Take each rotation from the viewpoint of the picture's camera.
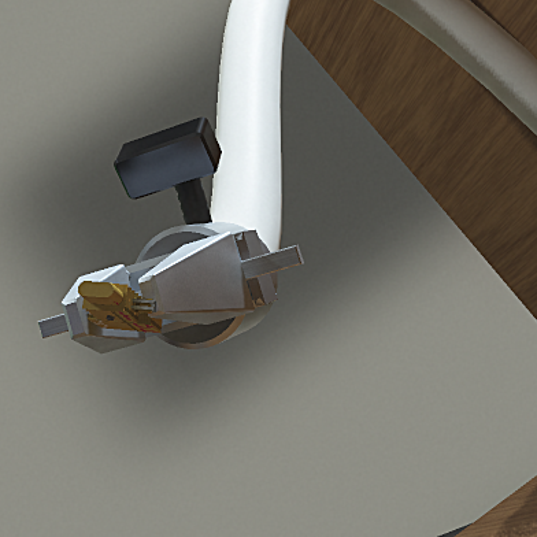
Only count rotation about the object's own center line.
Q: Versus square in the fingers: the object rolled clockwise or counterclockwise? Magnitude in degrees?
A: 18.3° clockwise
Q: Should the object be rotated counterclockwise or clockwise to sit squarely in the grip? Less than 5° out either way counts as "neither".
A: counterclockwise
